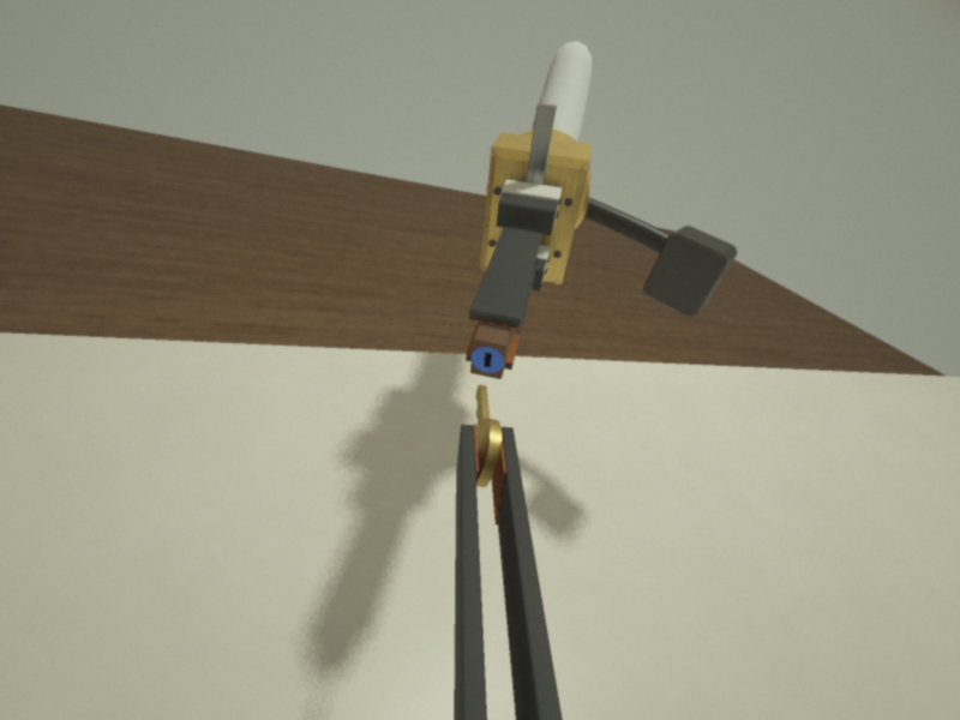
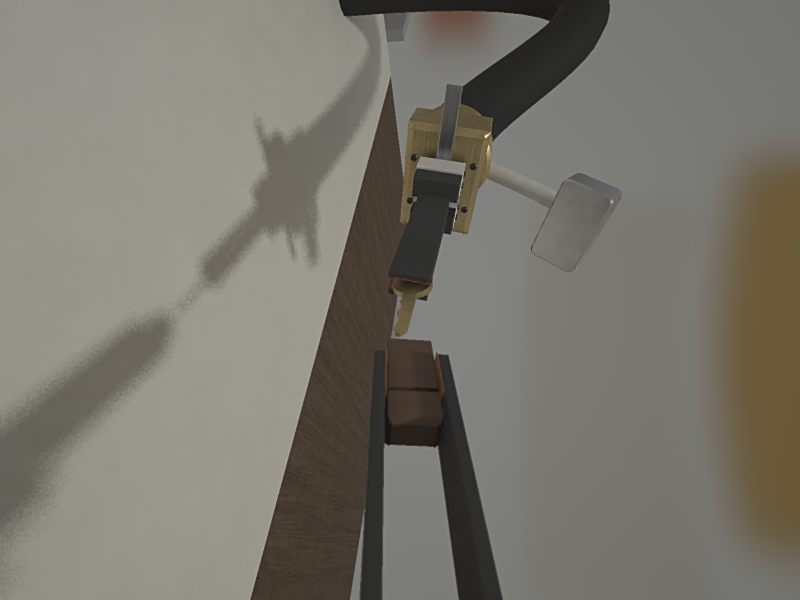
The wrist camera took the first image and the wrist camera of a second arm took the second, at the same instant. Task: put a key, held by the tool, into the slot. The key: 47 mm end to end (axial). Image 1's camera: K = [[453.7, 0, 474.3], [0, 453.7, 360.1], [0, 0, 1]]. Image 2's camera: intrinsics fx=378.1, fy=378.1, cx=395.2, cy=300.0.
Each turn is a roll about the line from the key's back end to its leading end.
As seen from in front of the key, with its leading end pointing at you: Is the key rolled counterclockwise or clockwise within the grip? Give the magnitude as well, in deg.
Counterclockwise, 12°
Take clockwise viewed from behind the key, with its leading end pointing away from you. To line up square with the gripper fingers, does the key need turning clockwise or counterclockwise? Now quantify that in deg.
Counterclockwise, 12°
